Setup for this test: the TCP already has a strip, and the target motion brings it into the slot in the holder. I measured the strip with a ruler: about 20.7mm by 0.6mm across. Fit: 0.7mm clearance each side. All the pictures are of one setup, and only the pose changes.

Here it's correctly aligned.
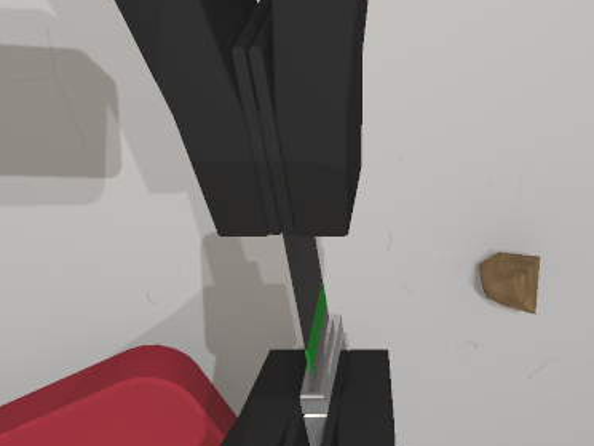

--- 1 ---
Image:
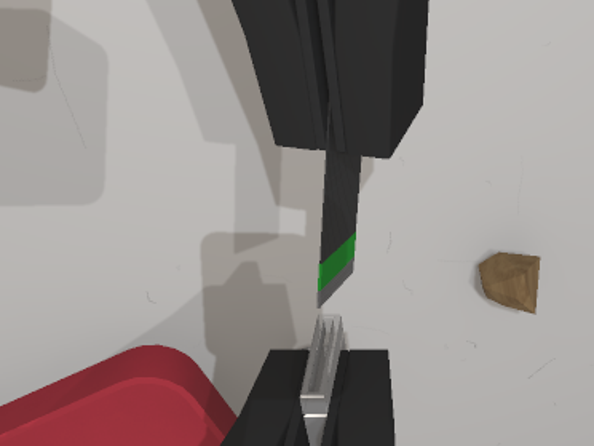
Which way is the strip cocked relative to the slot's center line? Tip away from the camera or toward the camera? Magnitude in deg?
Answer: 12° toward
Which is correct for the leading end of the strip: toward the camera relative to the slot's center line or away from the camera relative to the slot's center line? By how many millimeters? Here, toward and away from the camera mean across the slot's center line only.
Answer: 16.3 mm away
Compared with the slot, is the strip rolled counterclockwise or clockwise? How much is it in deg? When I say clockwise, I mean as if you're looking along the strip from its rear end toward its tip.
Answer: 13° clockwise

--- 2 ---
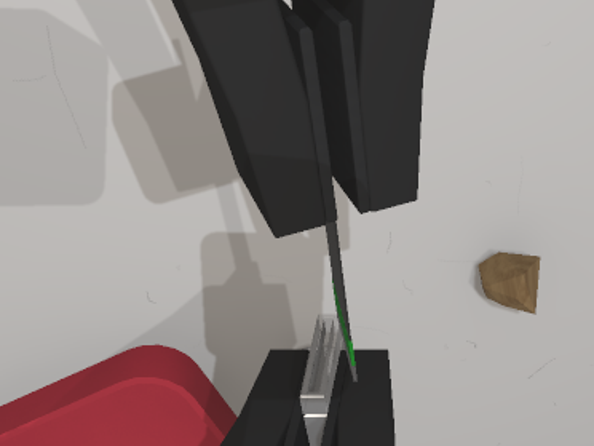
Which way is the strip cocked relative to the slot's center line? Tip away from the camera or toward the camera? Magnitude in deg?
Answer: 3° toward
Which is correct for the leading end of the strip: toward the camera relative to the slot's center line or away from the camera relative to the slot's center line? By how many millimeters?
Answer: 3.4 mm toward
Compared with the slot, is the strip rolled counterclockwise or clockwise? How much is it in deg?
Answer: 16° counterclockwise
